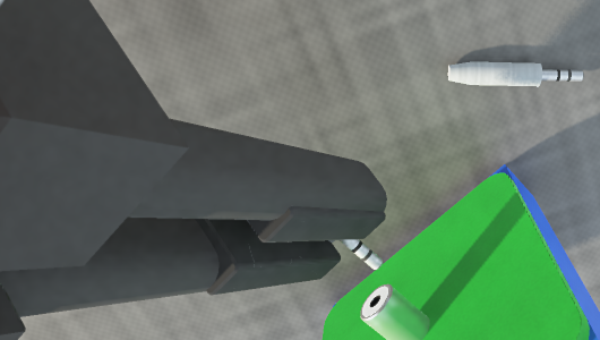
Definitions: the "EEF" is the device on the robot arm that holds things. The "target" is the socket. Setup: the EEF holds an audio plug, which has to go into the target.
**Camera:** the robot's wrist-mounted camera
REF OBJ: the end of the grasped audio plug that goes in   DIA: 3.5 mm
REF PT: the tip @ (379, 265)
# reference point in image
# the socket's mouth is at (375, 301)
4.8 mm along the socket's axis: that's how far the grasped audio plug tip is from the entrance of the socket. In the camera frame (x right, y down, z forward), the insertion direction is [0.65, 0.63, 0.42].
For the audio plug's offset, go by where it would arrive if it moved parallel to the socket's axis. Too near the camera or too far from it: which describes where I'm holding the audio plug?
Too far from it.
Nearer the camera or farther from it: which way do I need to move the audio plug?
Nearer the camera.
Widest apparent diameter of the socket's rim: 15 px
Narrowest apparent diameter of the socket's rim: 6 px
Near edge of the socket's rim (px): (377, 303)
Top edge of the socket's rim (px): (380, 295)
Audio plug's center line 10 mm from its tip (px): (351, 241)
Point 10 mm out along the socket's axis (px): (347, 278)
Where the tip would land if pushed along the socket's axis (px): (392, 276)
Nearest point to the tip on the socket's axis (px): (362, 290)
